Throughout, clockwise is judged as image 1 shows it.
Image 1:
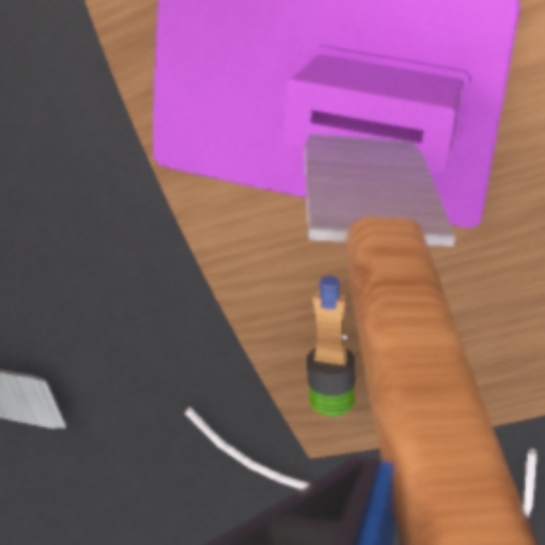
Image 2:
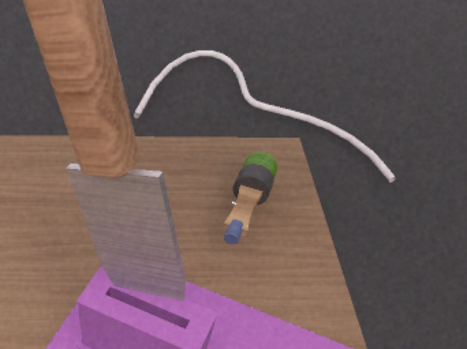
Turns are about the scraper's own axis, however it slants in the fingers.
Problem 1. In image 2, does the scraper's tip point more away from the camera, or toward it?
away
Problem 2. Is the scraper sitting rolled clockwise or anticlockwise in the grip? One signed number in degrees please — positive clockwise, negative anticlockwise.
9
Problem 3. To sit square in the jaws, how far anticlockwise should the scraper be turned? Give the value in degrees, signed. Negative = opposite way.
9
